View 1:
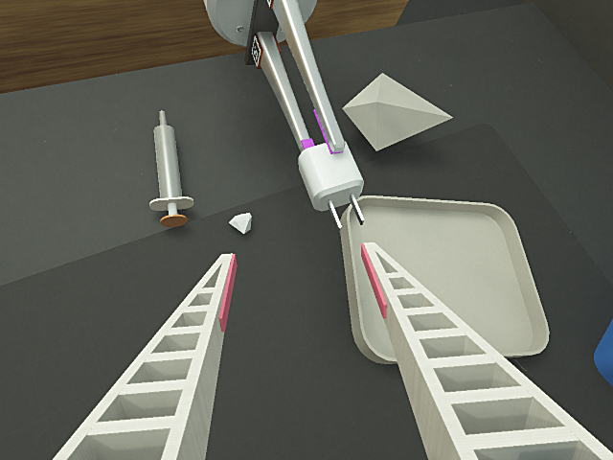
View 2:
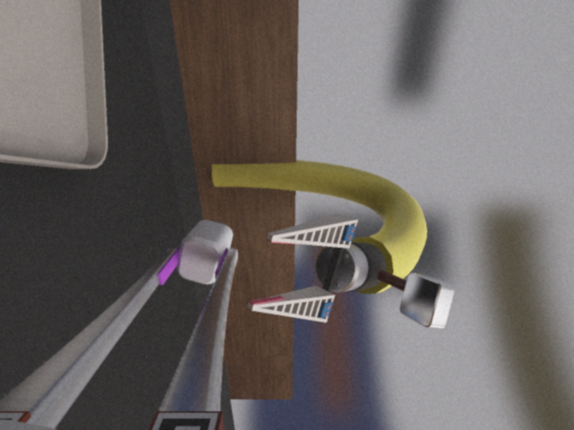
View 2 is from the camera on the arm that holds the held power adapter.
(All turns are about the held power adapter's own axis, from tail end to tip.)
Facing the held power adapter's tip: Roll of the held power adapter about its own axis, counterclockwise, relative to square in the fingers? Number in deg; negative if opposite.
15.8
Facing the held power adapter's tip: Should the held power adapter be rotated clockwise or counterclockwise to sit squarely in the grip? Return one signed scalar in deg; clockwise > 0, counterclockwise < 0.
15.8
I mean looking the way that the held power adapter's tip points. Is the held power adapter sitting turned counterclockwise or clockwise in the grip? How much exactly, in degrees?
15.8° clockwise
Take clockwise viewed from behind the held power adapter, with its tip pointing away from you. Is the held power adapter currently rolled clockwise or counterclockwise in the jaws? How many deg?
15.8° clockwise
